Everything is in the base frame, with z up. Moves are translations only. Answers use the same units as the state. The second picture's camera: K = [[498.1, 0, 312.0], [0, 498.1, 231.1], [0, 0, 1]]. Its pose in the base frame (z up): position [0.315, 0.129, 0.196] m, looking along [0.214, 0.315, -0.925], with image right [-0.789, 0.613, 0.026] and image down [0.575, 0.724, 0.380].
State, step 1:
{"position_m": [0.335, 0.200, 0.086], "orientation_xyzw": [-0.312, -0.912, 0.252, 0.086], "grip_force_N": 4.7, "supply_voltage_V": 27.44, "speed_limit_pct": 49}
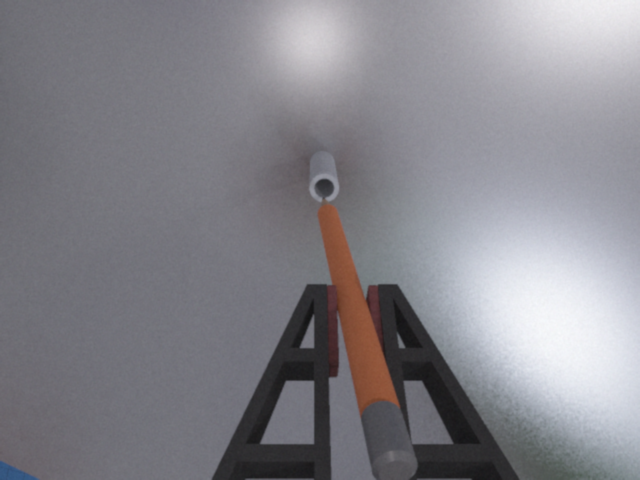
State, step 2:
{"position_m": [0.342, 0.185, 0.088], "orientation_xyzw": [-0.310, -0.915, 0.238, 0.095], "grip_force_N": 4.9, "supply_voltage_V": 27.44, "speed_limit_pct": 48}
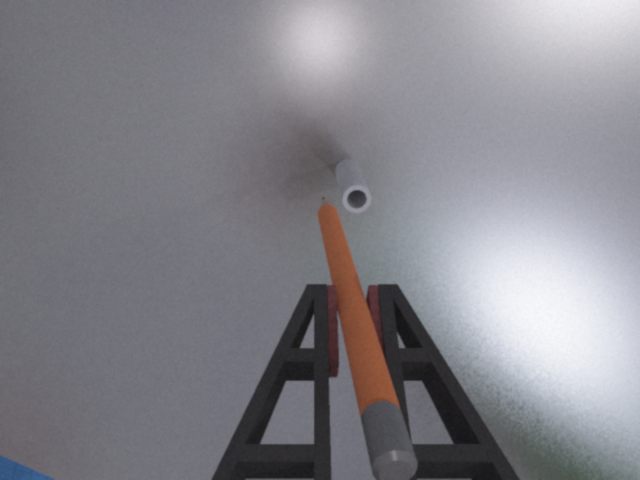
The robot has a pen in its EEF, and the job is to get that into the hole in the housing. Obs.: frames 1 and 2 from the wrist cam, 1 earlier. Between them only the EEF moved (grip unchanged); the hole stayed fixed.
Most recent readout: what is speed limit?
48%
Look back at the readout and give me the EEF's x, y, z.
[0.342, 0.185, 0.088]
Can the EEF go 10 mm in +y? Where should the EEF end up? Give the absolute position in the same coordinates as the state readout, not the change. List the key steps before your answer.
Now at [0.342, 0.185, 0.088]
Move by [0.000, 0.010, 0.000]
x: 0.342 + 0.000 = 0.342
y: 0.185 + 0.010 = 0.195
z: 0.088 + 0.000 = 0.088
Final answer: [0.342, 0.195, 0.088]
